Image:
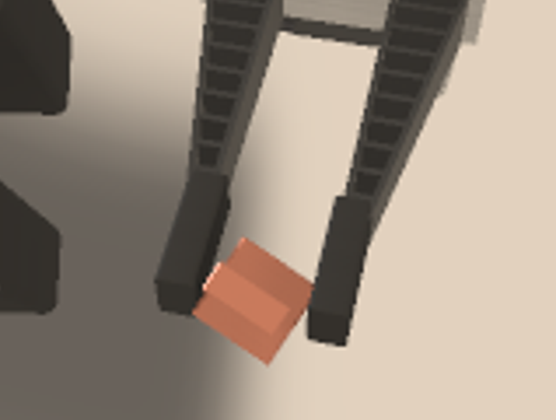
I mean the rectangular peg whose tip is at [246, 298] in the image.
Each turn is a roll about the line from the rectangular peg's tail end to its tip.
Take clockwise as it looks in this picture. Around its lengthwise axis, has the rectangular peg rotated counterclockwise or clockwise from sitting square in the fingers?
Clockwise
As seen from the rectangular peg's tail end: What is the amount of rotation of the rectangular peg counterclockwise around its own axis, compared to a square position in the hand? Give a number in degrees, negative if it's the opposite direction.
23
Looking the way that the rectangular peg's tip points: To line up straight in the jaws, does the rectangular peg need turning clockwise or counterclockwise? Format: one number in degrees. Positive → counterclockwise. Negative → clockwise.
-23
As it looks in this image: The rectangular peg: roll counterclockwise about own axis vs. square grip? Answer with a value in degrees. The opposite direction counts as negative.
-23
